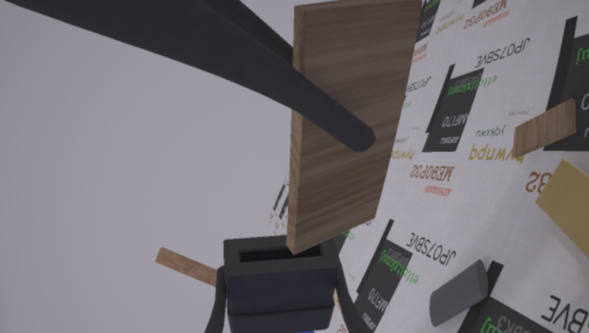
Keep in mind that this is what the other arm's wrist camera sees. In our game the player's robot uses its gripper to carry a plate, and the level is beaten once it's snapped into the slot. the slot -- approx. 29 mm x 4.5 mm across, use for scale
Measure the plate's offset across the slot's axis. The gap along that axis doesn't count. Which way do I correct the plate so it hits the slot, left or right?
left
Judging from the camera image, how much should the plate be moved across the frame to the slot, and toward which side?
15.7 mm toward the left
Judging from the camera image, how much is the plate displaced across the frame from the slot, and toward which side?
15.7 mm toward the right
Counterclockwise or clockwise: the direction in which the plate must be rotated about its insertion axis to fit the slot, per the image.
clockwise
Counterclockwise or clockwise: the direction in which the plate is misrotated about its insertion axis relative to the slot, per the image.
counterclockwise
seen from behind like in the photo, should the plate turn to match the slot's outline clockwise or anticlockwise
clockwise
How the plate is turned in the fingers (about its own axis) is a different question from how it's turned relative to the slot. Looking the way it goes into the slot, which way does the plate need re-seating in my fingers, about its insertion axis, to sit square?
Clockwise
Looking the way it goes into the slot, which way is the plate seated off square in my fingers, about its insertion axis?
Counterclockwise
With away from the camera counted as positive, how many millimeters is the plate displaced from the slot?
-9.8 mm
